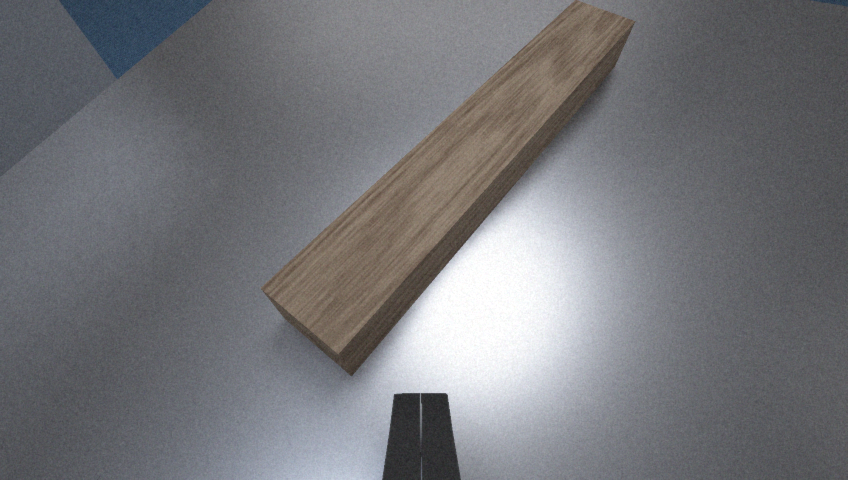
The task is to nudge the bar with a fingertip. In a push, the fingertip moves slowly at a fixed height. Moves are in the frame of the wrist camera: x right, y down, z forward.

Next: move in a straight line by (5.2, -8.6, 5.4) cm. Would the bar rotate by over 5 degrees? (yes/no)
no

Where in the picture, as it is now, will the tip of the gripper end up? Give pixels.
(562, 112)
